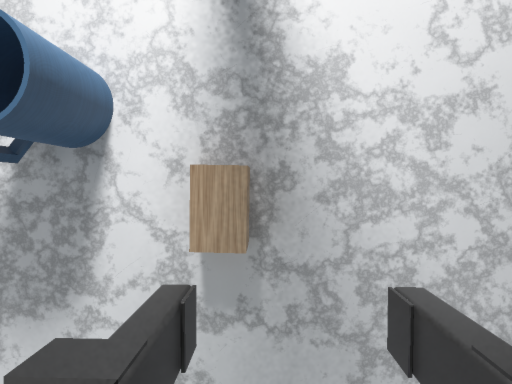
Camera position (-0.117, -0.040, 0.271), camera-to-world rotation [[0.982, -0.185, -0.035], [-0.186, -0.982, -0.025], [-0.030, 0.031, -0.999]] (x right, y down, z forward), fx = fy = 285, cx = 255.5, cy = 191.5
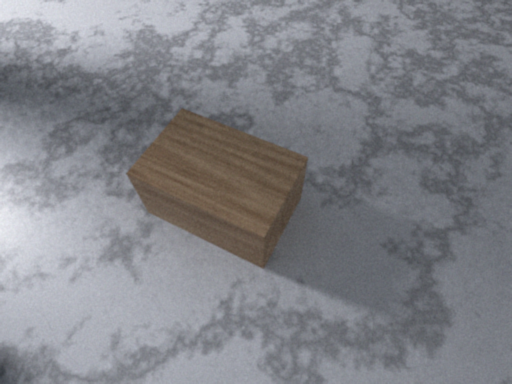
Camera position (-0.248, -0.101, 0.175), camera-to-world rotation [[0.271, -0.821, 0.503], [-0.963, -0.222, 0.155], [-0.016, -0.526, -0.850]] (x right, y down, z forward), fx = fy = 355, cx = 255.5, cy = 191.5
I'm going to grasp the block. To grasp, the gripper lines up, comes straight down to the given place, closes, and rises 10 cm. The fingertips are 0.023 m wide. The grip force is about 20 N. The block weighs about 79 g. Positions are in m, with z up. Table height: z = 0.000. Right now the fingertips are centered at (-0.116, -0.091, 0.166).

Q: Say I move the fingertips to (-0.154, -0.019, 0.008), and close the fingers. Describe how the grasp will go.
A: It's held firmly, and lifts cleanly.

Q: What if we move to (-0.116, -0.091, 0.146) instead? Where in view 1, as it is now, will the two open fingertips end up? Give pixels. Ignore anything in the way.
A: (207, 295) and (368, 297)

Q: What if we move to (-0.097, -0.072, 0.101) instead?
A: (247, 228) and (367, 229)

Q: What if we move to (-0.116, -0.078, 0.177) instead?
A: (181, 290) and (394, 293)

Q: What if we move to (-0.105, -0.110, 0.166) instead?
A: (236, 358) and (427, 361)

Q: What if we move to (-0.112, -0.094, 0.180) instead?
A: (200, 341) and (420, 345)

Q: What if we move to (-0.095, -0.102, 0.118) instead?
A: (259, 287) and (392, 289)

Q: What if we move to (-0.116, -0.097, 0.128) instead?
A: (216, 291) and (357, 293)
